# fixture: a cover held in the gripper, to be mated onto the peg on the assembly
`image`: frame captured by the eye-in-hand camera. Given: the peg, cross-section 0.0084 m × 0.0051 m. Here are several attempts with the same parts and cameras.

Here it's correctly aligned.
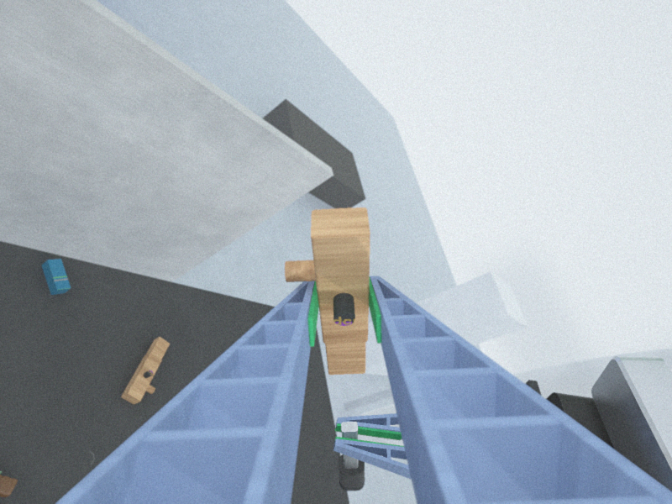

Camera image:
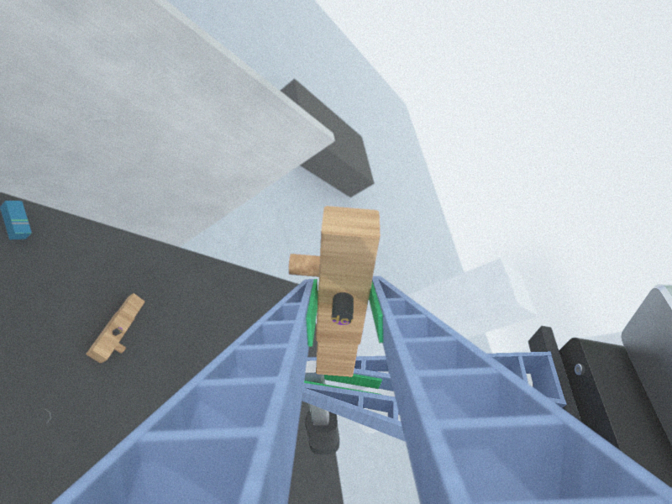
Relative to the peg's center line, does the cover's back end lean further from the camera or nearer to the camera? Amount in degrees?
1° further
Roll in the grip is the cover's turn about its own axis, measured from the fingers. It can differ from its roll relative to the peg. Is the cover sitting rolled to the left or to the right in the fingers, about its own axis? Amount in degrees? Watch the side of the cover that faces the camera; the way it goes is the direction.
4° left
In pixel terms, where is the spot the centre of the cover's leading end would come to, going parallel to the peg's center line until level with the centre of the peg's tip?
(335,364)

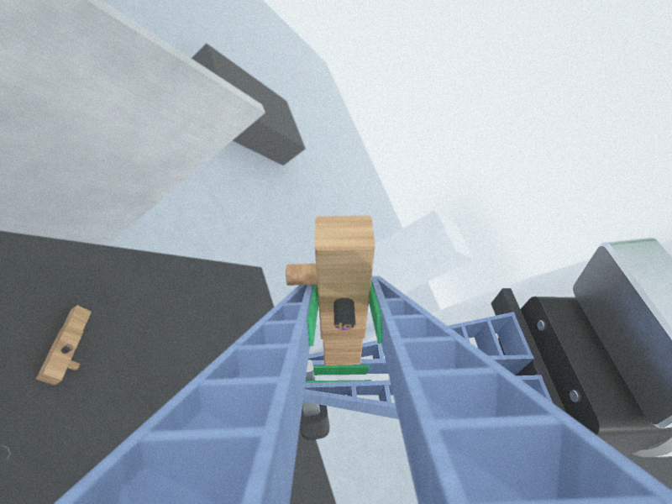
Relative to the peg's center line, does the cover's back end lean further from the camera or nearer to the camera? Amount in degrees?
0°
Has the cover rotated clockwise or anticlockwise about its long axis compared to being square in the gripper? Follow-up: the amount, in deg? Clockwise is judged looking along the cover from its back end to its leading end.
0°
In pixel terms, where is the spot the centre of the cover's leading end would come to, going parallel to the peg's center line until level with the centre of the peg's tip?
(342,354)

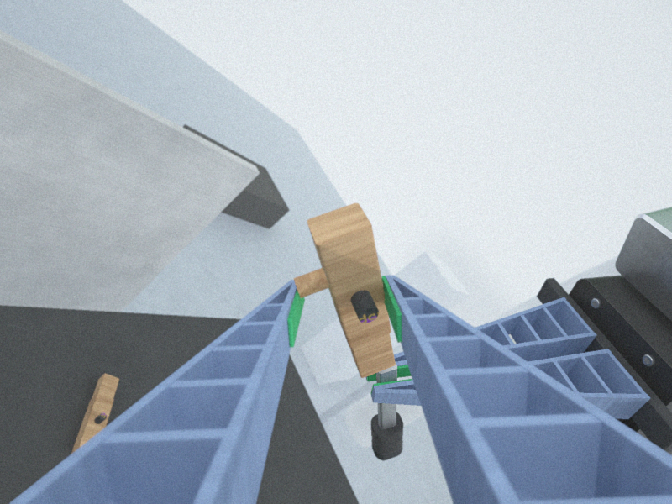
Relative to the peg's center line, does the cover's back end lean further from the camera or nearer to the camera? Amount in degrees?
1° nearer
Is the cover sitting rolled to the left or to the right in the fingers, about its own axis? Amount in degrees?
16° right
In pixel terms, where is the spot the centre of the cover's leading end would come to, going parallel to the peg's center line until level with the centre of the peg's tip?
(374,370)

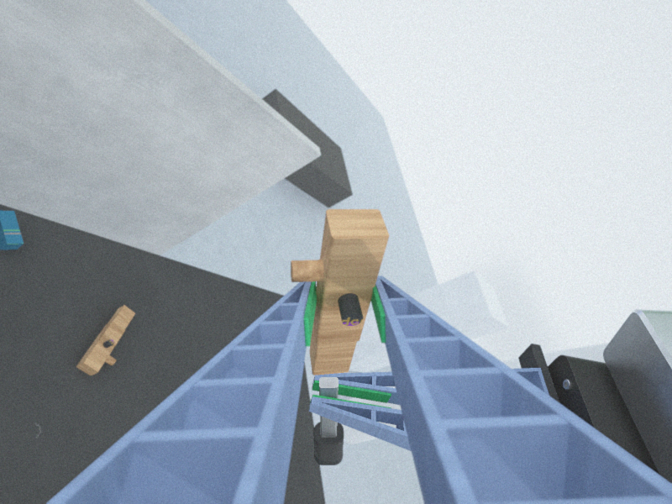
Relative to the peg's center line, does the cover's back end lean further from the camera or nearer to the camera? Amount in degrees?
0°
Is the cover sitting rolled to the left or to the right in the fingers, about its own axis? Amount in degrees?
8° right
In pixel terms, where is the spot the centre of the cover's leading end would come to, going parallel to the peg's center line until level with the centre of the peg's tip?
(328,383)

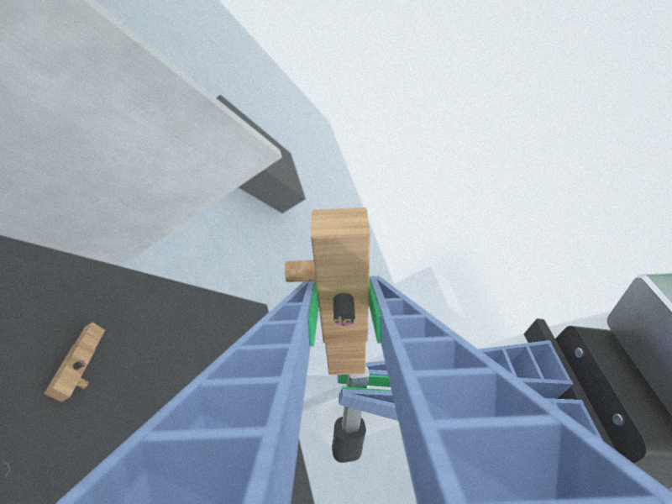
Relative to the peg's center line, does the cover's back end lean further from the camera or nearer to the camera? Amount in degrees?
2° nearer
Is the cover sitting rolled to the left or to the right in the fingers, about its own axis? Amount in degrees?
0°
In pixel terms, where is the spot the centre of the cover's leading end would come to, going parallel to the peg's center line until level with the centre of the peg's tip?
(345,373)

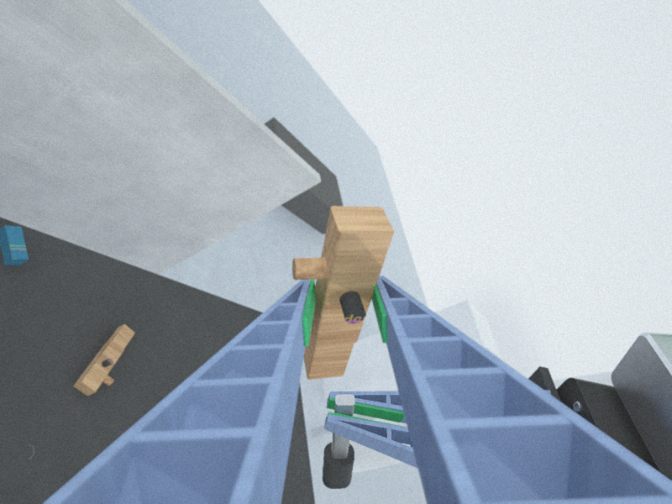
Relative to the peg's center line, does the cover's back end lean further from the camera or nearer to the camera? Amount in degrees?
0°
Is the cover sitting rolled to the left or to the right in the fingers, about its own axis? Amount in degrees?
11° right
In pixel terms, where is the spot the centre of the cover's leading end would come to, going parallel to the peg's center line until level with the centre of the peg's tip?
(321,398)

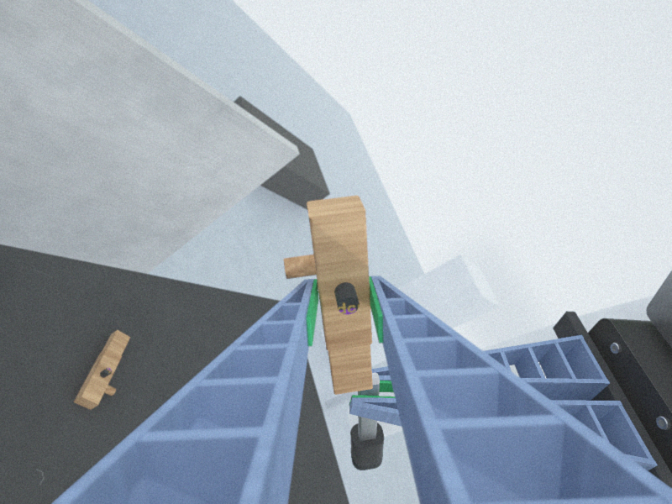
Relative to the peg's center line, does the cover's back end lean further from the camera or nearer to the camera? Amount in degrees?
13° further
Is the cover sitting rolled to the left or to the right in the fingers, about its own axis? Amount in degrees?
7° right
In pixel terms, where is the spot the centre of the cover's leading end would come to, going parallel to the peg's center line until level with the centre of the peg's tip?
(351,385)
